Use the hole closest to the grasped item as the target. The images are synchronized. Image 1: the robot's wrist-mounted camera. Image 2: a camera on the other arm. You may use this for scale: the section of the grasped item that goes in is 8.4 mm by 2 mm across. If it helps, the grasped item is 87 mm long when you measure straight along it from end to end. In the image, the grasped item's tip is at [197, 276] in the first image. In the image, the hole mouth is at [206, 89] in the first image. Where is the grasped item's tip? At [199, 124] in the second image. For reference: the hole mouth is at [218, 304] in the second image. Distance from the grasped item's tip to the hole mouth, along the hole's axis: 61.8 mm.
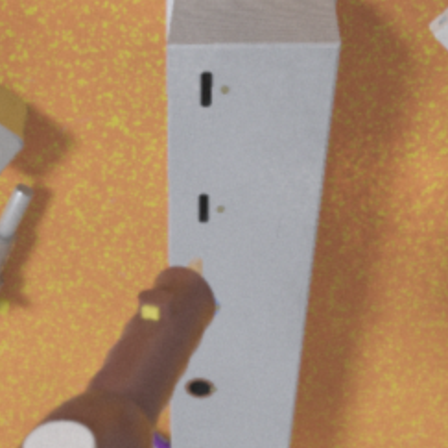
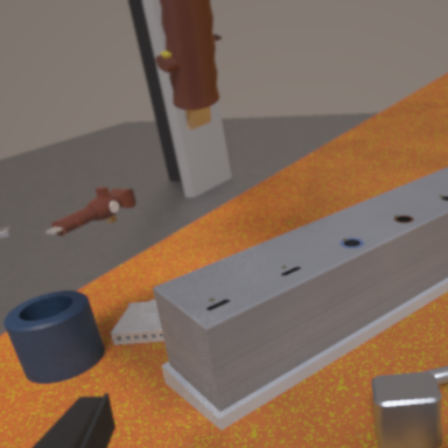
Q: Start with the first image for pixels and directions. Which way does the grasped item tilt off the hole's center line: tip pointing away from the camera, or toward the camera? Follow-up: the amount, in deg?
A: away, 6 degrees

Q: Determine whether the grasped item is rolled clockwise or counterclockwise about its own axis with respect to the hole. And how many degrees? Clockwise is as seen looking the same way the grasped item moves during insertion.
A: counterclockwise, 3 degrees

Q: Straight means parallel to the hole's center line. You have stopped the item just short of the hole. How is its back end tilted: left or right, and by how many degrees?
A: Left, 16°

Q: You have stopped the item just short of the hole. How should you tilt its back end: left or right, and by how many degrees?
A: Right, 16°

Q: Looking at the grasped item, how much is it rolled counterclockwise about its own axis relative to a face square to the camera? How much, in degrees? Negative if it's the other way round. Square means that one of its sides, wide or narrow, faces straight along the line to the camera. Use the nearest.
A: 26

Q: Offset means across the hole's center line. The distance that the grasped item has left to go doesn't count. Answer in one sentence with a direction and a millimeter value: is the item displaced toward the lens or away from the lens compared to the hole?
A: It is displaced 3.1 mm away from the lens.

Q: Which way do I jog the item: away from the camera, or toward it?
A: toward

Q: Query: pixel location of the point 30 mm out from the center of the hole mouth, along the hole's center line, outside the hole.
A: [200, 162]

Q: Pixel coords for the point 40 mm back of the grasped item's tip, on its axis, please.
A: [113, 421]

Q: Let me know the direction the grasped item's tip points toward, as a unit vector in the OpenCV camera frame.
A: [0.40, -0.54, 0.74]

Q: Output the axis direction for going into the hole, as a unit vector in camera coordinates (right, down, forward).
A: [0.14, -0.66, 0.74]

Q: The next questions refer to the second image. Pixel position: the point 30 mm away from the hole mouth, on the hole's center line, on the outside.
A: [206, 226]

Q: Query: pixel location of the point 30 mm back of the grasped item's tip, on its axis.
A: [187, 19]

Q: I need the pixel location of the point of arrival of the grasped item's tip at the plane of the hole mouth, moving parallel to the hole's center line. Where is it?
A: [224, 300]

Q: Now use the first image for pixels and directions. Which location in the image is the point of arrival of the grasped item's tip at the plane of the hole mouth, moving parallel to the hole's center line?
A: [209, 102]
